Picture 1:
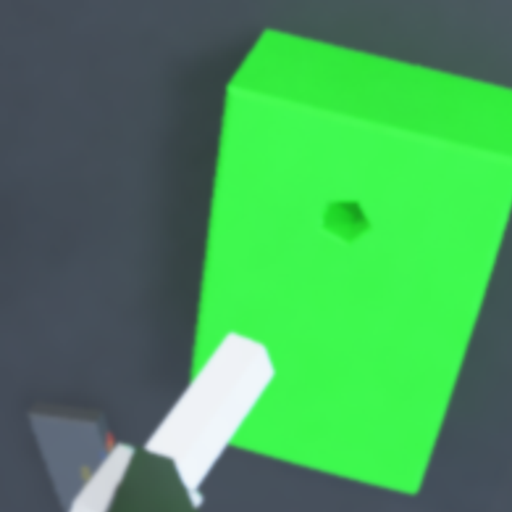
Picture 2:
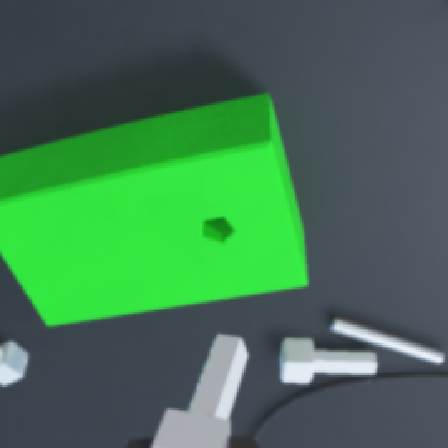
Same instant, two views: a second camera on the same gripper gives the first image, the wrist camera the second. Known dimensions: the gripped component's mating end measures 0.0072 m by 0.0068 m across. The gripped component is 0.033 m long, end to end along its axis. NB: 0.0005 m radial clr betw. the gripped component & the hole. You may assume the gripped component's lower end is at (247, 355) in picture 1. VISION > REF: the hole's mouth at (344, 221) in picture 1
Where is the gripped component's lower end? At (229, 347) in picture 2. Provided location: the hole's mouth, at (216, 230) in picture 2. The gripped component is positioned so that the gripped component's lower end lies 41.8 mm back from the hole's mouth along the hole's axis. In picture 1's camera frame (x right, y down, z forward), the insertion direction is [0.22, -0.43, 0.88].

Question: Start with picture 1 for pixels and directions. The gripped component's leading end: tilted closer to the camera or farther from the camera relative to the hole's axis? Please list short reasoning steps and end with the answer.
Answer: If it were straight, the gripped component would be seen about 44° from end-on
It's seen about 55° from end-on
Its tail end leans 55 - 44 = 11° farther from the camera, so its leading end points closer to the camera
=> closer
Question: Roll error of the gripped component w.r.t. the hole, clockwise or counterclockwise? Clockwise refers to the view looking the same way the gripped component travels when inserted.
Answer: clockwise
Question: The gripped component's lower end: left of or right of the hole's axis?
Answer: left
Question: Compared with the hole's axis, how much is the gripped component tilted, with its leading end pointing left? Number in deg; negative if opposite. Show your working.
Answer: Leading end at (247, 355)
10 mm back along its center line: (208, 411)
If it were straight, that would be at (224, 408)
The difference has a component of 14.8 px left
At about 8.48 px/mm, that's 14.8 / 8.48 = 1.7 mm
Its tail end leans asin(1.7 / 10) = 10° that way, so its leading end points right
=> -10
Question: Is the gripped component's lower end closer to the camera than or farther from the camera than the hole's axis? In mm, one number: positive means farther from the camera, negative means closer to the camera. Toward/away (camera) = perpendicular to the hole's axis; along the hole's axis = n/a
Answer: -4.9
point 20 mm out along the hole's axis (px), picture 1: (316, 296)
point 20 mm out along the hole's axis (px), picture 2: (213, 288)
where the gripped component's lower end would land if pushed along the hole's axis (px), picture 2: (234, 211)
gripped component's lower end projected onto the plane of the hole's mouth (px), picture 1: (320, 184)
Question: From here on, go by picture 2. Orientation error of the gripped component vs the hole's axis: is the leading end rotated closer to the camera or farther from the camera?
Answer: farther
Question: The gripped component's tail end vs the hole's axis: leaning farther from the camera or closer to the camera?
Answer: closer
